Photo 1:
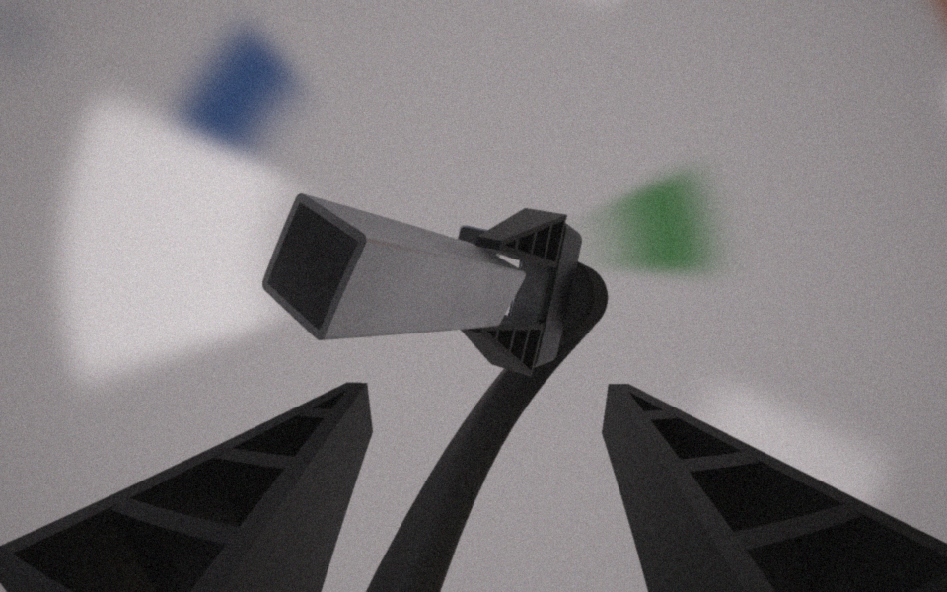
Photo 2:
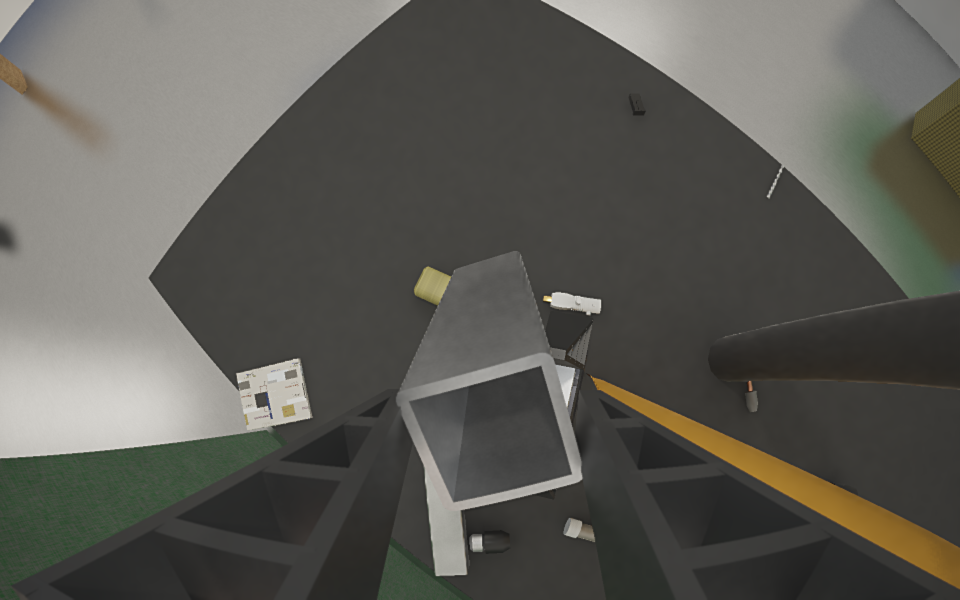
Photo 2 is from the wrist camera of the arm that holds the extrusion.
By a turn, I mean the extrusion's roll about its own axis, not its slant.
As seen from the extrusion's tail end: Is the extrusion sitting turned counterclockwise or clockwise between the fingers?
Counterclockwise
